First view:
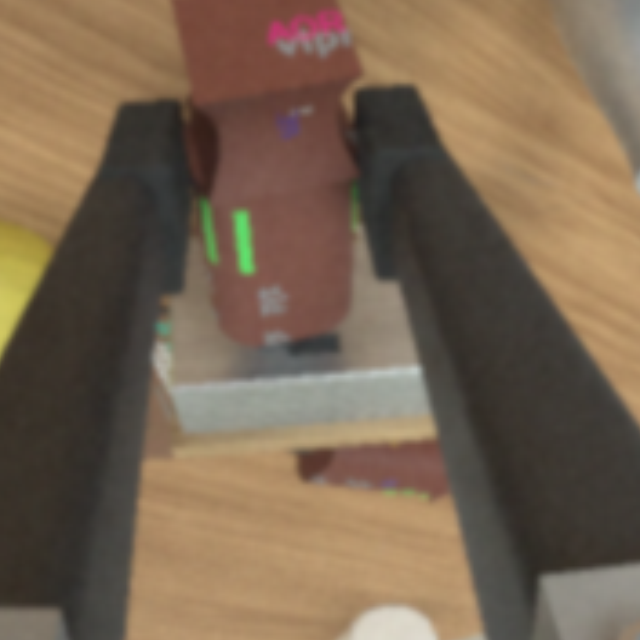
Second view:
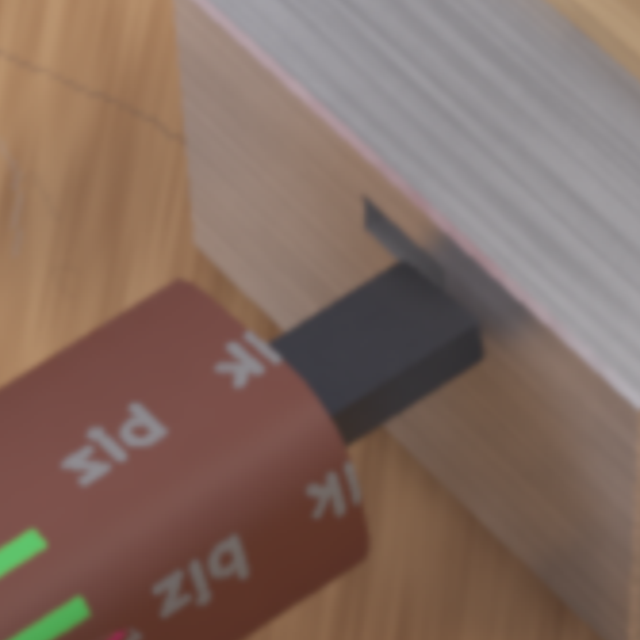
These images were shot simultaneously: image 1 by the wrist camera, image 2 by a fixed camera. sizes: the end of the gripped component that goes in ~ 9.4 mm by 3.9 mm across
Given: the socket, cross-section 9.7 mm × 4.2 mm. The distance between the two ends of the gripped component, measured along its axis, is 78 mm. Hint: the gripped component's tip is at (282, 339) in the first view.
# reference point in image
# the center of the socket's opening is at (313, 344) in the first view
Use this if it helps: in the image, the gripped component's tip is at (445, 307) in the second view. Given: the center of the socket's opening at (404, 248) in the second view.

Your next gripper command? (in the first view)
Roll the gripped component 9 degrees clockwise, as seen from its tail end. Move the gripped component 5.6 mm to the right and 1.2 mm toward the viewer. Then guide it straight in.
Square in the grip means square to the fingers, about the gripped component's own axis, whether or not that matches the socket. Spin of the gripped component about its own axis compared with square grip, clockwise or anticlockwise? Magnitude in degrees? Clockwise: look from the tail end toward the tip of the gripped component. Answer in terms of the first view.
Anticlockwise, 9 degrees
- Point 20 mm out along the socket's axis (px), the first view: (310, 288)
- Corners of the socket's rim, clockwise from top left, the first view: (287, 336), (339, 331), (341, 351), (288, 356)
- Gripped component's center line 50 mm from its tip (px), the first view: (272, 168)
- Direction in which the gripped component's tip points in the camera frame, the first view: [0.01, 0.57, 0.82]
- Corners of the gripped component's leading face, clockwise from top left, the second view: (405, 260), (478, 320), (484, 355), (412, 295)
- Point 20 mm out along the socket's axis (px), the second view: (192, 384)
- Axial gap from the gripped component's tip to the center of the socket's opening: 0.7 mm
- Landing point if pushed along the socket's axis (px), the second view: (452, 302)
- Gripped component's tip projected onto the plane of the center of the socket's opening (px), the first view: (283, 340)
